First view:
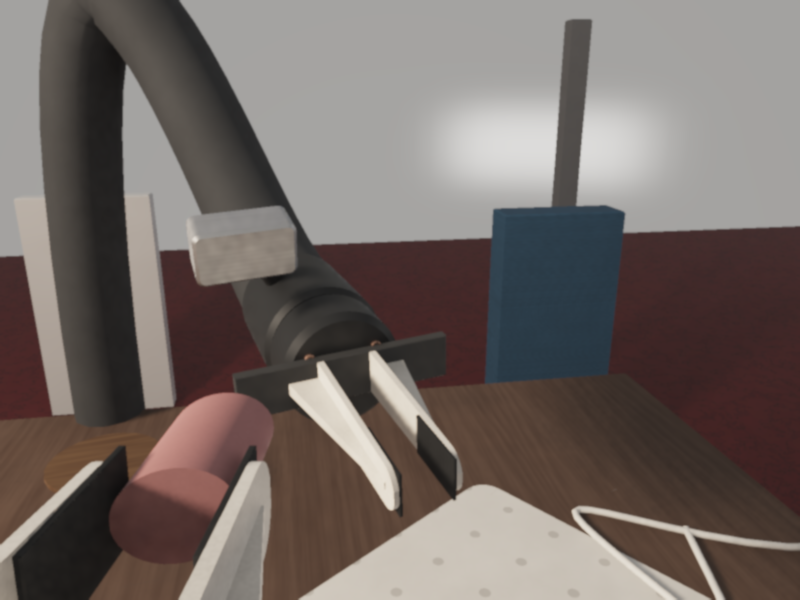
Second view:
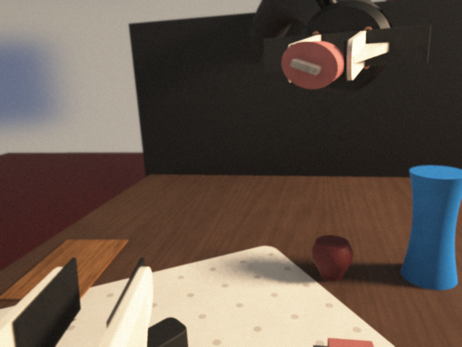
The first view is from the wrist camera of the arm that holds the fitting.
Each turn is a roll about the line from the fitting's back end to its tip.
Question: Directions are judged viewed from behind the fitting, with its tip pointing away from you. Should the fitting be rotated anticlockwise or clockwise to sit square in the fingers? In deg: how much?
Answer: 21° clockwise

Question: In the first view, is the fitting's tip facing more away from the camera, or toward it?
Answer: Away

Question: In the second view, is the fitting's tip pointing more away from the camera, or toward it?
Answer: Toward
